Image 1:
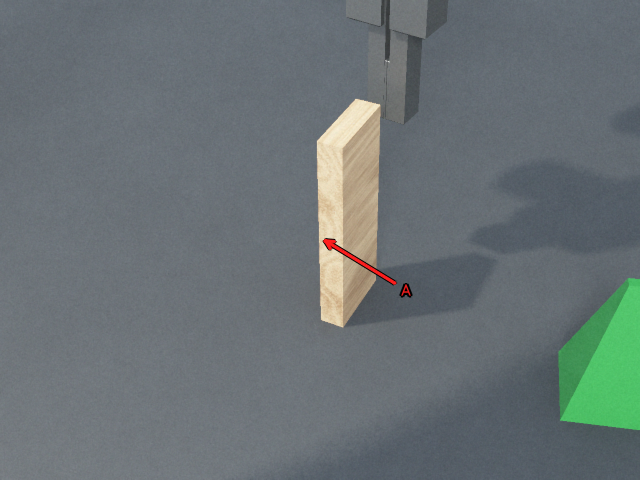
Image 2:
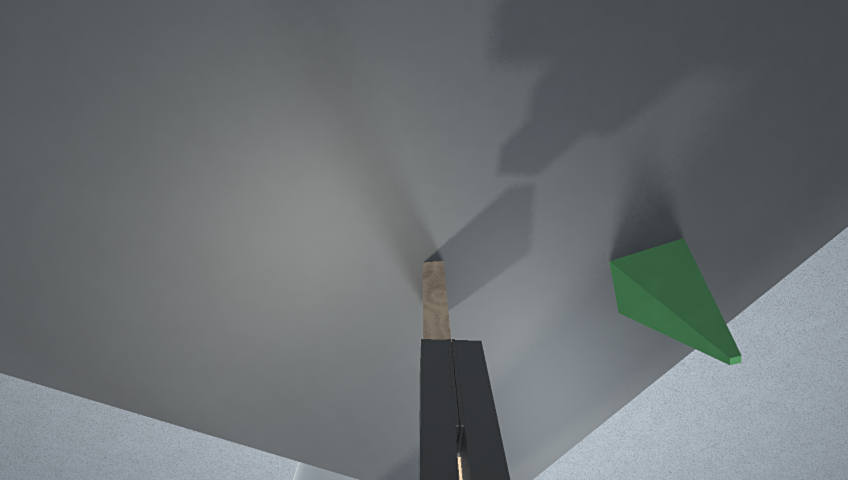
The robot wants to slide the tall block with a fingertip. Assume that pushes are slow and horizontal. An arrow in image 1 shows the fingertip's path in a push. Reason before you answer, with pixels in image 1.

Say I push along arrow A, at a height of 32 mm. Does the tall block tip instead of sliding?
Center of mass: (349, 217)
Path: (394, 283) to (325, 240)
The push is 32 mm up, and the edge of the base is 8 mm past the center of mass.
Tipping takes table friction over about 0.2, and most tables have more.
Answer: Yes.
